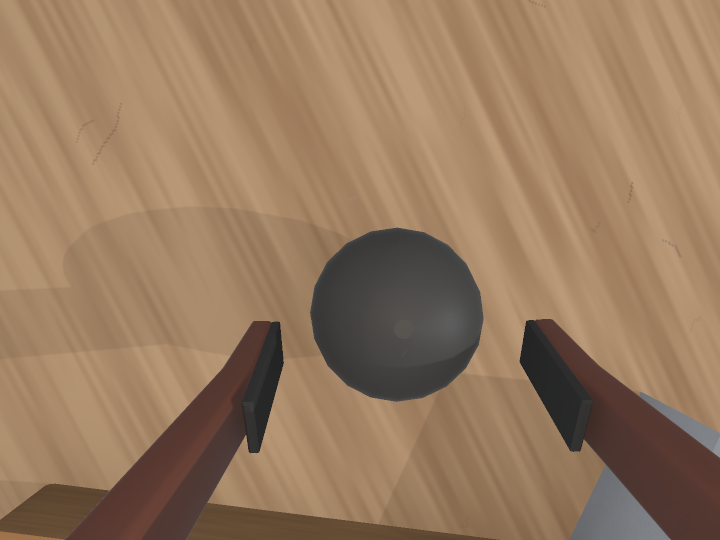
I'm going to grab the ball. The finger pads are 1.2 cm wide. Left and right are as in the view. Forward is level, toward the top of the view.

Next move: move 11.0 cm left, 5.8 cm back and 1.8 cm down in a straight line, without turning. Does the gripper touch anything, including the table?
Yes.
